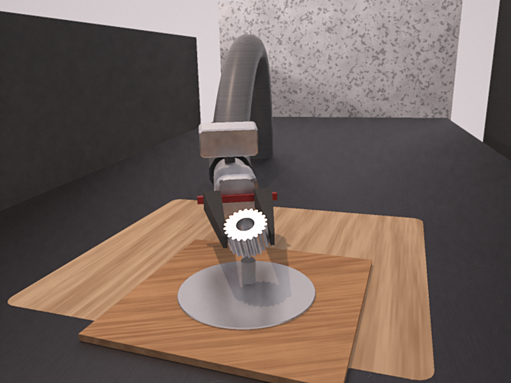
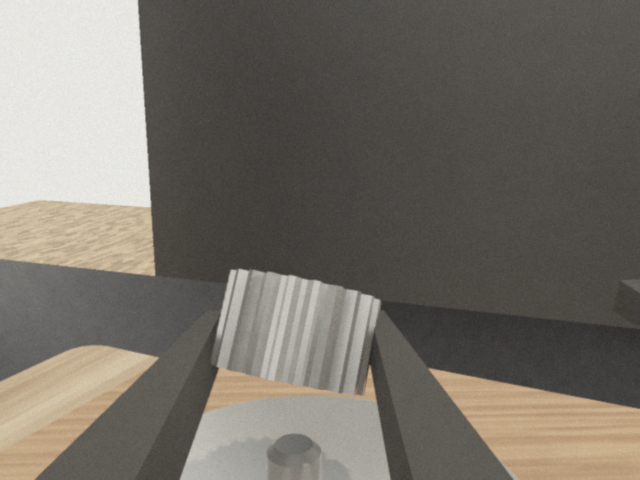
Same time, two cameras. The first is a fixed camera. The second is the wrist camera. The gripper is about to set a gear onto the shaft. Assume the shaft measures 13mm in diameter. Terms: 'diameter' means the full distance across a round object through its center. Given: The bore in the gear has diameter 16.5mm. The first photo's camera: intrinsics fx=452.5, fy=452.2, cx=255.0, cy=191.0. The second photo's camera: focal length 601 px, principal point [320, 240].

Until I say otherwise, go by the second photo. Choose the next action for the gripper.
Tilt the gear's upper end 13 degrees left and 23 degrees towards the camera, pivoting on its bottom. Move the gear 1.5 mm right and 1.4 mm towards the camera. Then push it straight on.
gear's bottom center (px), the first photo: [249, 241]
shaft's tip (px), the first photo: [248, 258]
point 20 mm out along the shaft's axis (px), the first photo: [247, 236]
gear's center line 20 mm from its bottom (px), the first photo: [245, 225]
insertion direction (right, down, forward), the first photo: [0.02, 0.96, 0.28]
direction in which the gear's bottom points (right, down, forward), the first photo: [0.17, 0.74, 0.65]
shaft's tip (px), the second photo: [293, 443]
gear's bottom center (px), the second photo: [286, 378]
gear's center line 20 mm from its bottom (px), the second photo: [304, 294]
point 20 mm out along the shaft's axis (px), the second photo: [293, 365]
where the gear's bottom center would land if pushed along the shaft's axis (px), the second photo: [287, 440]
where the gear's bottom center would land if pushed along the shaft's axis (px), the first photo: [250, 258]
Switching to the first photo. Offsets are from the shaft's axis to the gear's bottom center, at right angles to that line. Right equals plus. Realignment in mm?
-1.7 mm
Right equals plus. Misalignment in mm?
1.7 mm
